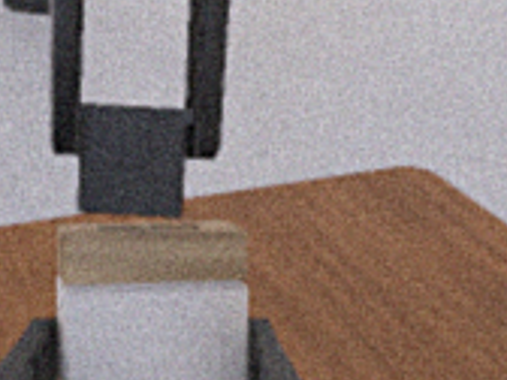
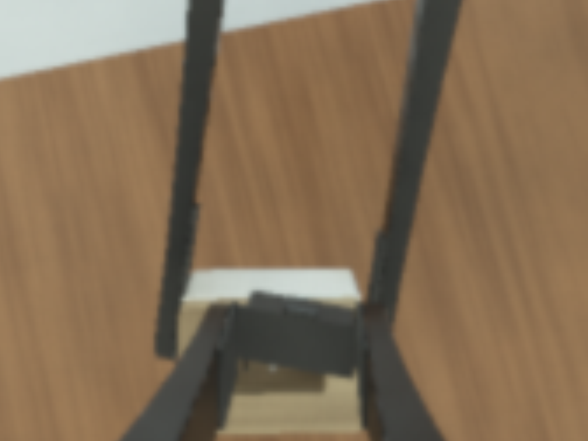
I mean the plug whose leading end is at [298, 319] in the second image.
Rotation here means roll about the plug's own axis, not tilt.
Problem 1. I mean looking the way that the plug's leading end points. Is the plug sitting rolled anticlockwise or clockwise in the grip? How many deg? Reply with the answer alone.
11 degrees clockwise
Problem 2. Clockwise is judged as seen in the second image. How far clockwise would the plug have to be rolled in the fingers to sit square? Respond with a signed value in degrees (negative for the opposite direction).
-11
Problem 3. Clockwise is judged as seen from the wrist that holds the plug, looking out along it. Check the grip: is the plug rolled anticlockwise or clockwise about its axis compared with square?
Clockwise
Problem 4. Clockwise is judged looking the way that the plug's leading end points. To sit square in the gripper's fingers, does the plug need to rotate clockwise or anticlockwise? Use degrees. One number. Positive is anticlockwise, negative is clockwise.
11
